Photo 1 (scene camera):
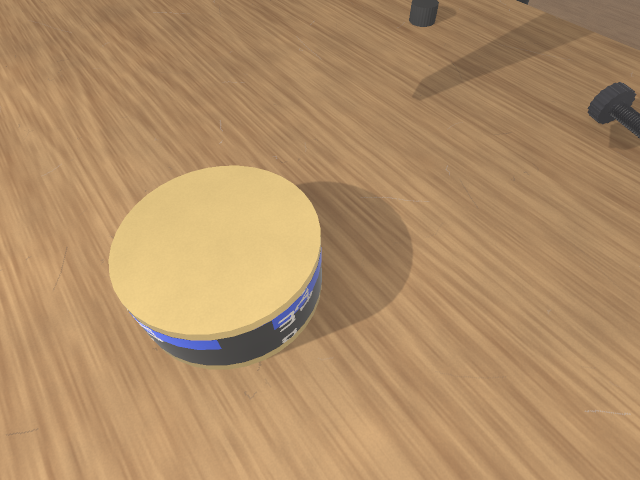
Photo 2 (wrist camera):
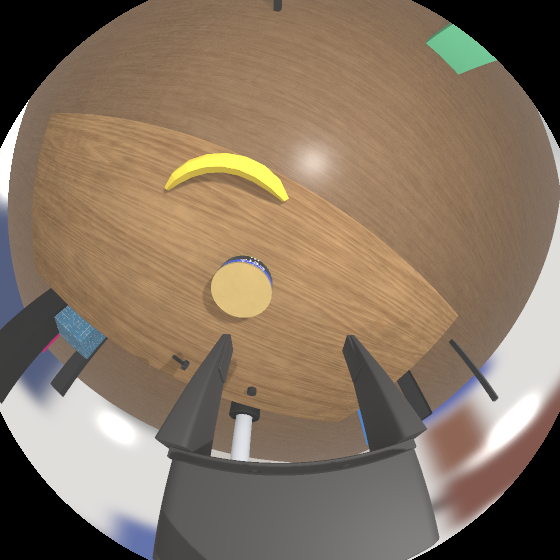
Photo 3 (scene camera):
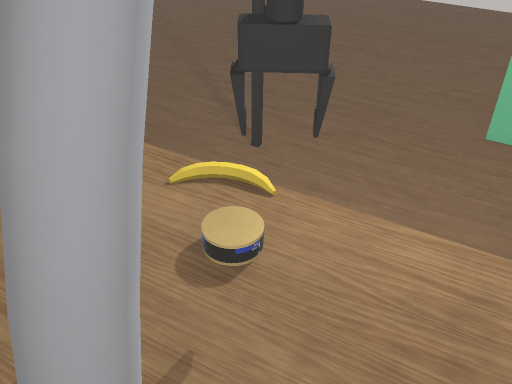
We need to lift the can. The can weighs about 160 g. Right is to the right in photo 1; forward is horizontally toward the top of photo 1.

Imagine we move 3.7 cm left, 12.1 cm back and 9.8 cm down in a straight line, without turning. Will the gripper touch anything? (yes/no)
no
